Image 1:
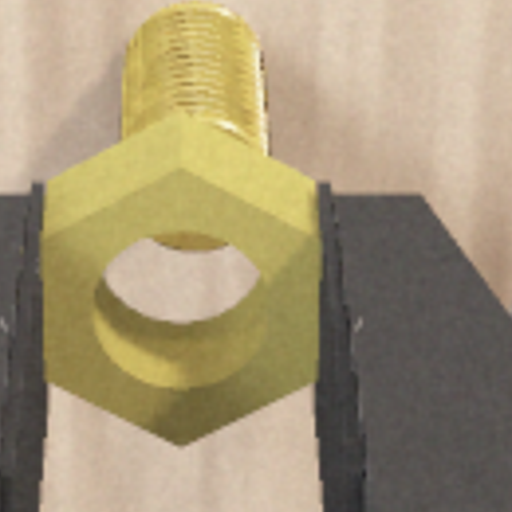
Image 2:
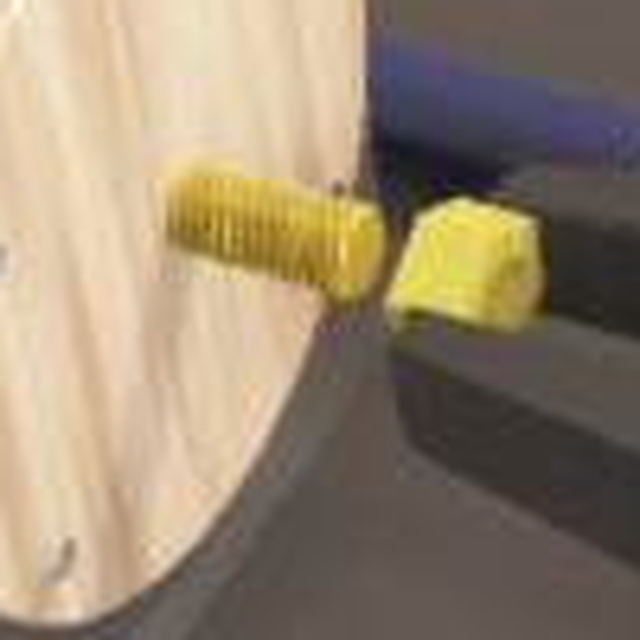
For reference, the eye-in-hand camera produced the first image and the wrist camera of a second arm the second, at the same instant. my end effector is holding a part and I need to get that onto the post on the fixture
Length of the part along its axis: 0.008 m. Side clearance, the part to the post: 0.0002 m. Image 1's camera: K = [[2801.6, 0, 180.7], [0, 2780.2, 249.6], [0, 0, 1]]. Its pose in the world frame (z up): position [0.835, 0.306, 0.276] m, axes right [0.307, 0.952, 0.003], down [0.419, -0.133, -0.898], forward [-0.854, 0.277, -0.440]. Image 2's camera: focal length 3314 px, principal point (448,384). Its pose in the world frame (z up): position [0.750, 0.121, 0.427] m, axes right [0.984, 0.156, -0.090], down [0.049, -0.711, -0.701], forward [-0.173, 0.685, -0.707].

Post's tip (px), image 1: (195,186)
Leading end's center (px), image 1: (181,247)
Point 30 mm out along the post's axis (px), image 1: (198,419)
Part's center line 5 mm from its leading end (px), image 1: (181,284)
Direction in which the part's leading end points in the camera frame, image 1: [0.00, -0.44, 0.90]
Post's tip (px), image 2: (362,254)
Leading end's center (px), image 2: (426,283)
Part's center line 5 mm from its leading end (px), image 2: (471,296)
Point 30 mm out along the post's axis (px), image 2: (634,332)
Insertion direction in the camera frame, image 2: [-0.89, -0.26, 0.38]
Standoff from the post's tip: 7.7 mm
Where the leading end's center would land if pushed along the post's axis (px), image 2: (358,264)
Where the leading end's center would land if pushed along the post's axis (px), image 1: (181,194)

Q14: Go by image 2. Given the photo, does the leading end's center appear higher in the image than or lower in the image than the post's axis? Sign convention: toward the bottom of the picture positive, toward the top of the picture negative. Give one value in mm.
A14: +1.0

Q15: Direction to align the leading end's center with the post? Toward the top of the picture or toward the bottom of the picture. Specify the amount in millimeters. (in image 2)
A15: 1.0 mm up

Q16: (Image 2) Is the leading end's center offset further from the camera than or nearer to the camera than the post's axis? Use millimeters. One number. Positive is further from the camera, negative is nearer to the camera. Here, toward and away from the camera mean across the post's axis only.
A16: -0.2
